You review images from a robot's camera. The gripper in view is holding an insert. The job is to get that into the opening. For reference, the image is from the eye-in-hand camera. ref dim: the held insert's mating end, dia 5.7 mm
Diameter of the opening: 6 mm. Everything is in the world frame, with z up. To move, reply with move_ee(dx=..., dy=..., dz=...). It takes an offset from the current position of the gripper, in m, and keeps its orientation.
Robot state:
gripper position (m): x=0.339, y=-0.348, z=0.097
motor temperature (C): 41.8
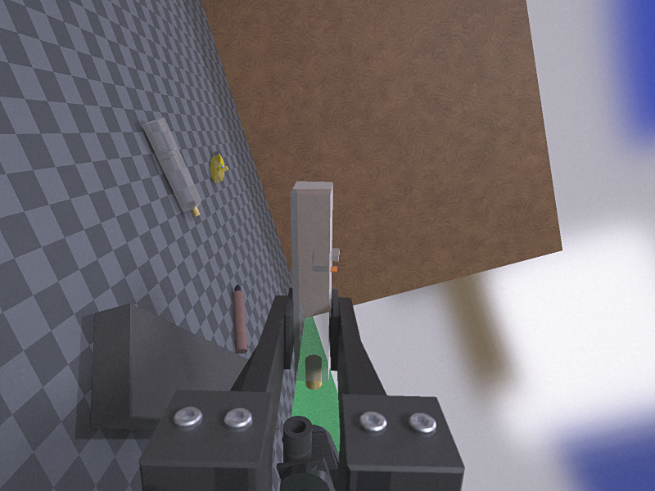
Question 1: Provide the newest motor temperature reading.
41.8 C
